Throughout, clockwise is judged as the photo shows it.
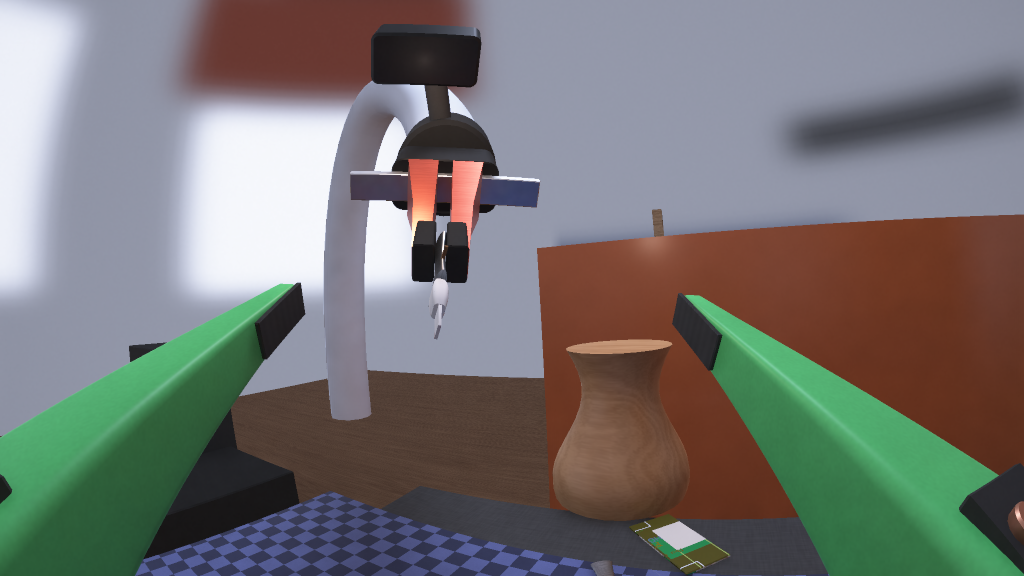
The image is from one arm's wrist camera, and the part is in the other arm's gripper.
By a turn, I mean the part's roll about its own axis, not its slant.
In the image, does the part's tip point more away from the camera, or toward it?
toward

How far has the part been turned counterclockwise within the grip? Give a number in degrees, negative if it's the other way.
-12.4
